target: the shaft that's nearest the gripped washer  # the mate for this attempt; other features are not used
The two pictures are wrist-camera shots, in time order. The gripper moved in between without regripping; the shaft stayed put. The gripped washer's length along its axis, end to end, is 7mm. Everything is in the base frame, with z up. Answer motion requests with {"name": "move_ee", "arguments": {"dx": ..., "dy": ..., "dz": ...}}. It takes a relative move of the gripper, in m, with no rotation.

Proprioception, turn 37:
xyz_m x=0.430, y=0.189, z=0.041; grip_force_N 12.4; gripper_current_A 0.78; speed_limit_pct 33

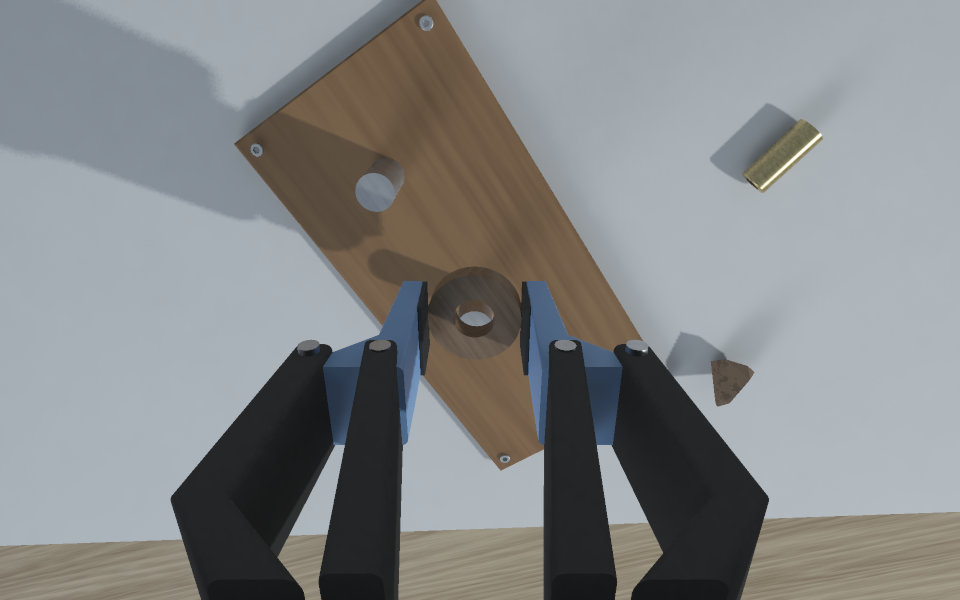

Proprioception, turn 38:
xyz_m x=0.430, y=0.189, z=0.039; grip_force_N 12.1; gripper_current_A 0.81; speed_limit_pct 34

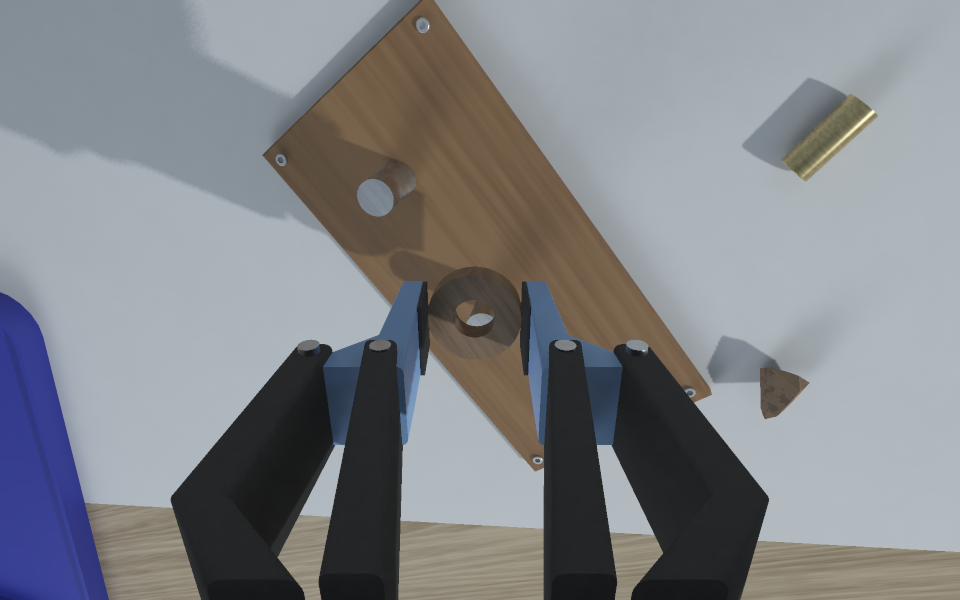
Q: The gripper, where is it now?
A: x=0.430, y=0.189, z=0.039

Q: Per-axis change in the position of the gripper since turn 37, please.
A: x=0.000, y=0.000, z=-0.002

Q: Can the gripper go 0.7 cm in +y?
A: {"name": "move_ee", "arguments": {"dx": 0.000, "dy": 0.007, "dz": 0.000}}
